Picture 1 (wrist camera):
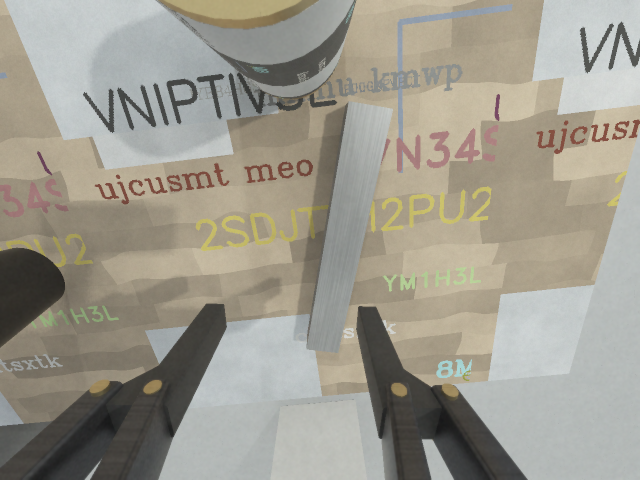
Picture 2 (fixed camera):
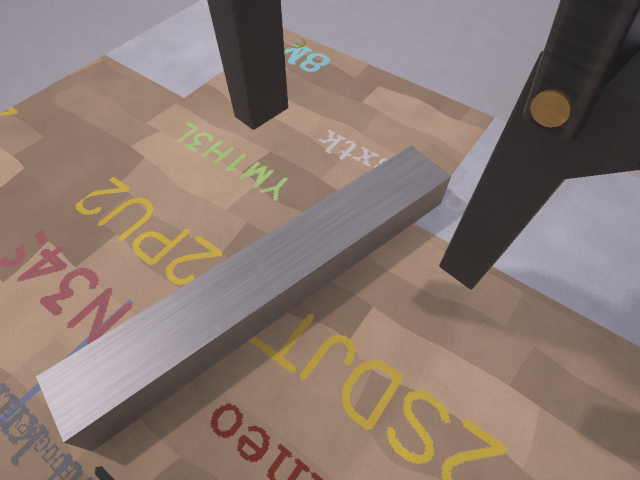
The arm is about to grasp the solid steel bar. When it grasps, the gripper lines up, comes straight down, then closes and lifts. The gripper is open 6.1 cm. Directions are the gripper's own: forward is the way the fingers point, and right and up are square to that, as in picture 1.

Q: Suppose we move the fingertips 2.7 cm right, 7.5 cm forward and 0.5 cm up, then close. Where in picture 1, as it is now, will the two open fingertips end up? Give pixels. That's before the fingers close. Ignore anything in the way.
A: (296, 246) and (380, 248)

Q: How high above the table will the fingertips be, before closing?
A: 1.3 cm

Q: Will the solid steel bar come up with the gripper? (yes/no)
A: yes

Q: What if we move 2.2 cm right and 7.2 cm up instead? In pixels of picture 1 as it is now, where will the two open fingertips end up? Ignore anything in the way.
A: (267, 153) and (431, 157)

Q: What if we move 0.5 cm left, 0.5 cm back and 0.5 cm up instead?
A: (208, 313) and (347, 315)

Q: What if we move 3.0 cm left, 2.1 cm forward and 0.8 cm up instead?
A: (178, 277) and (295, 279)

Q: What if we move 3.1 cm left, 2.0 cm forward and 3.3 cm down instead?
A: (187, 341) and (294, 342)

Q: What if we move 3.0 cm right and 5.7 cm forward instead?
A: (298, 263) and (389, 265)

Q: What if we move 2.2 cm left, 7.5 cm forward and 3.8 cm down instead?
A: (233, 295) and (311, 297)

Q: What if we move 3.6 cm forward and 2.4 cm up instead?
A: (242, 240) and (351, 242)
